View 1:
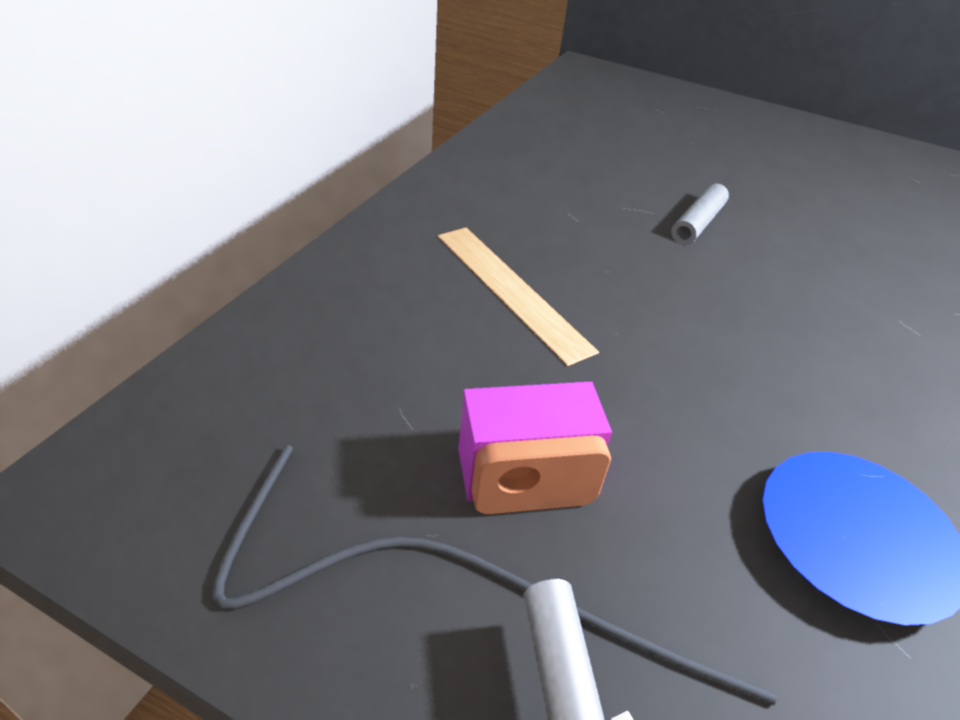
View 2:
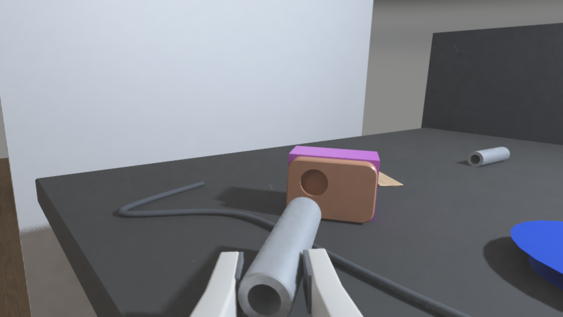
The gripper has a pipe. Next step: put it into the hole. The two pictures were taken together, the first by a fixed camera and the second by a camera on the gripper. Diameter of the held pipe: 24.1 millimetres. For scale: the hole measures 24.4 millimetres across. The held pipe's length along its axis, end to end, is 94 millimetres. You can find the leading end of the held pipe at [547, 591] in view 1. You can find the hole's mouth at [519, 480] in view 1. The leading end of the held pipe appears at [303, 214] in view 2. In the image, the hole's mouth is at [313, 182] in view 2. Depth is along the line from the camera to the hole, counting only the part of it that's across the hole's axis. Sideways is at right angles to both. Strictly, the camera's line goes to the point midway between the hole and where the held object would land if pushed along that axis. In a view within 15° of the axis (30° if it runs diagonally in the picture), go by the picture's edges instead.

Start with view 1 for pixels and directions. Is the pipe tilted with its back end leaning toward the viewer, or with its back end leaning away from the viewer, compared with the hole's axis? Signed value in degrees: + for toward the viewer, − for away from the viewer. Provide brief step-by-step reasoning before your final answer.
If it were straight, the pipe would be seen about 64° from end-on
It's seen about 64° from end-on
Its back end leans 64 - 64 = 0°
So: 0
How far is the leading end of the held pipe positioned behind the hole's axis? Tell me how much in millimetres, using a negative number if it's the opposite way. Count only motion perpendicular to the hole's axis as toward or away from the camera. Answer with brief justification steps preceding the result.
View 1: leading end at [547, 591], hole at [519, 480]
View 2: leading end at [303, 214], hole at [313, 182]
Let g be the gap along the axis, d the offset away from view 1's camera, and s the offset to the right in view 1
s ≈ 0.1 mm
In view 1 it looks 56.3 mm out along the axis: 0.82 g + 0.57 d = 56.3
In view 2 it looks 22.1 mm out along the axis: 0.3 g + 0.79 d - 0.53 s = 22.1
Solving: g = 66.8 mm, d = 2.7 mm
So: 2.7
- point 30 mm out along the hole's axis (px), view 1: [530, 525]
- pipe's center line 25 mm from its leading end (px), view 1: [558, 641]
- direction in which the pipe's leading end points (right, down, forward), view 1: [-0.14, -0.69, 0.71]
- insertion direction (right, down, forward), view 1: [-0.16, -0.68, 0.71]
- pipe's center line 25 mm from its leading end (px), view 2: [296, 229]
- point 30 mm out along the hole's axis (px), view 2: [309, 193]
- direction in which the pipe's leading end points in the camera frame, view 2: [0.22, -0.22, 0.95]
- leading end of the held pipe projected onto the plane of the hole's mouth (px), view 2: [314, 185]
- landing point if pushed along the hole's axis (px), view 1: [520, 482]
